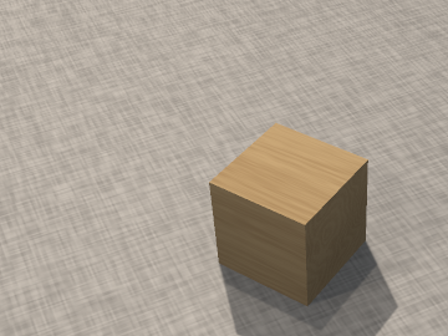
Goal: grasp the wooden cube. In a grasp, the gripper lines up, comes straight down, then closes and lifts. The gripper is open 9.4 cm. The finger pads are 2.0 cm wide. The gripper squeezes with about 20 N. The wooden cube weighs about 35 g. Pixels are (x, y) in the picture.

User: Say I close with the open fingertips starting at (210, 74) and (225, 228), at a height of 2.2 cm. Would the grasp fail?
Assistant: Yes.
